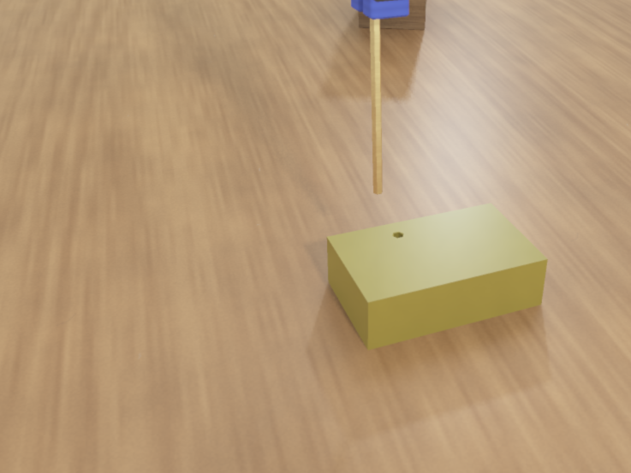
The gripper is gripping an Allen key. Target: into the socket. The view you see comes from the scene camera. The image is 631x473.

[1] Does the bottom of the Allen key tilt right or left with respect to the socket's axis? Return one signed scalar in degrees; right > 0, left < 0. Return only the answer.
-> 1.3
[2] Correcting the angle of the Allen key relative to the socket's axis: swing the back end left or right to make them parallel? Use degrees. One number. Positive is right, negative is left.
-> 1.3
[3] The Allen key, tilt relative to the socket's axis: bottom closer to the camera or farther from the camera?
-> closer
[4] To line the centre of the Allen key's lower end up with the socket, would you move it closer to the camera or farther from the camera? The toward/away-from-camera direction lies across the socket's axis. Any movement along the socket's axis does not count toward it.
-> farther
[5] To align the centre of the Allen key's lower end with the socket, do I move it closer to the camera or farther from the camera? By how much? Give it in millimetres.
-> farther, 3.1 mm
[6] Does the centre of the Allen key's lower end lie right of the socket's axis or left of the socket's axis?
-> left
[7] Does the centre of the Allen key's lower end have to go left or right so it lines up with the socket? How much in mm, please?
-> right, 6.4 mm
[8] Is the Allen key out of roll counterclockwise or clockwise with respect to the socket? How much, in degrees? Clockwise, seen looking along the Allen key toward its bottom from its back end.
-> Unclear from this view: probably between 23.0° clockwise and 22.0° counterclockwise. I'd look again from closer, or from another side.
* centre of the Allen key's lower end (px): (377, 192)
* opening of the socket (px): (398, 234)
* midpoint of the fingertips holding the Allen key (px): (379, 11)
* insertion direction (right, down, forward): [-0.03, 0.86, 0.51]
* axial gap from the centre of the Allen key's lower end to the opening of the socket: 17.0 mm
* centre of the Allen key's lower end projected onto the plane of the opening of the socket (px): (377, 239)
